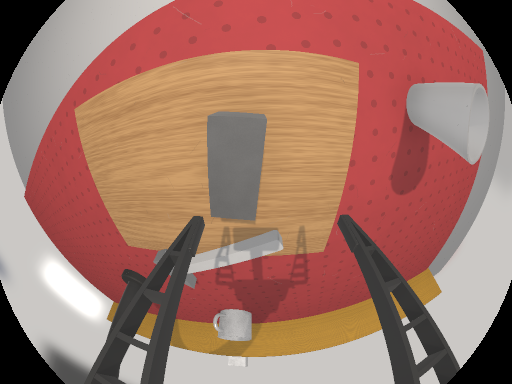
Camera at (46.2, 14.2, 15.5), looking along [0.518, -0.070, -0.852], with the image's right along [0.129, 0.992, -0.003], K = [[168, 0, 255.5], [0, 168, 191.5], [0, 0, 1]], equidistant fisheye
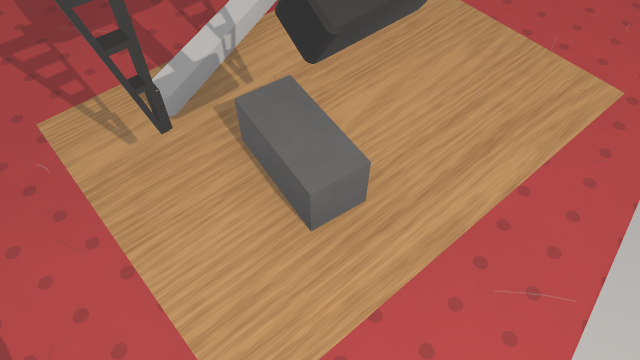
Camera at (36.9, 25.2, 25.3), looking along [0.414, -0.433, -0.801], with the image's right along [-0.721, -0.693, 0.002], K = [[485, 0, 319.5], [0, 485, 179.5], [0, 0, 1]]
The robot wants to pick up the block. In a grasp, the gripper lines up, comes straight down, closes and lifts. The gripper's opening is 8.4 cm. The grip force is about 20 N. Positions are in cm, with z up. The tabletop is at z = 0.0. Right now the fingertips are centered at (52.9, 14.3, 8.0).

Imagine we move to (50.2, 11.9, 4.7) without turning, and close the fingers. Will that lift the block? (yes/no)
no

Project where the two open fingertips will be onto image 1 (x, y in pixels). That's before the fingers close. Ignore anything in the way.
(176, 166) and (292, 163)

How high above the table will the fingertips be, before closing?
4.7 cm

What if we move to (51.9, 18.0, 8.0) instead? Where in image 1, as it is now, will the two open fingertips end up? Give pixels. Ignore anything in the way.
(262, 201) and (385, 199)

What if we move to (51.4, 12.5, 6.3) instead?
(179, 190) and (305, 189)

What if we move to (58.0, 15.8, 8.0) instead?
(243, 267) and (342, 260)

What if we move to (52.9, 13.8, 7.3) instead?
(198, 214) and (327, 213)
